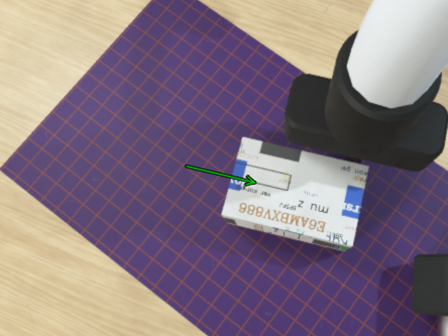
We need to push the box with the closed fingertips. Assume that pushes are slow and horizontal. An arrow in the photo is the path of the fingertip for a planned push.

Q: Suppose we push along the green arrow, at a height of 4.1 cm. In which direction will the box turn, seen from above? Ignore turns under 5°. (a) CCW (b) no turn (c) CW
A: b

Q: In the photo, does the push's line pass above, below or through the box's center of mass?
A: Through it

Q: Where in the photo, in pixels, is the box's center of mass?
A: (295, 195)
